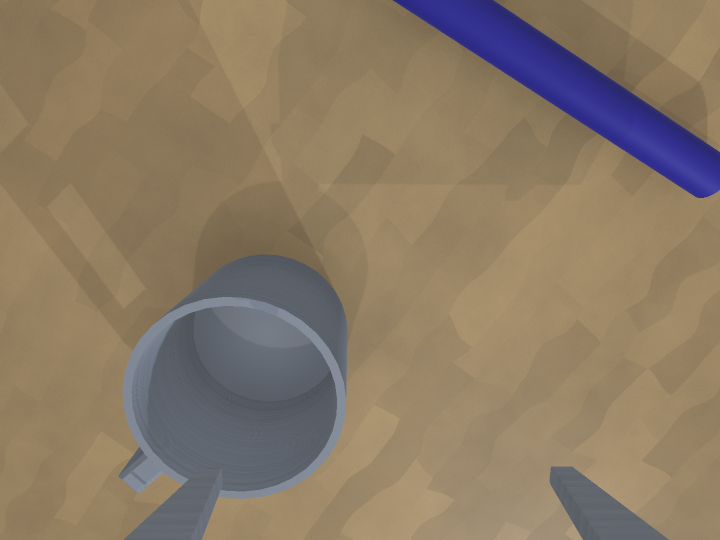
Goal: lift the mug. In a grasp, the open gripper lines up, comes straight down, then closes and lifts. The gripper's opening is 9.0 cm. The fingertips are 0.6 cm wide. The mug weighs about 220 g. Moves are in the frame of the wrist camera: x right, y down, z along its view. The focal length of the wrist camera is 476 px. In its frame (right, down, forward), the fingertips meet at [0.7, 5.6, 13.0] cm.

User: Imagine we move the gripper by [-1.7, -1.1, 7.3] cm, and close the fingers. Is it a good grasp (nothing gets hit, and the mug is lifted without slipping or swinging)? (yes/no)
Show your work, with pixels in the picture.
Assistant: Open fingertips: [232, 374] and [442, 374]
Their height above the table: 6.0 cm
Way in: clear.
The fingers overlap it by 1.8 cm from their tips.
Width at the pads: 0.4 cm
Once gripped, the pads press on it about 10° from head-on.
Weight: about 220 g
Center of mass: [249, 362], 4.6 cm horizontally from the middle of where it's gripped
The pads can hold that.
Answer: yes
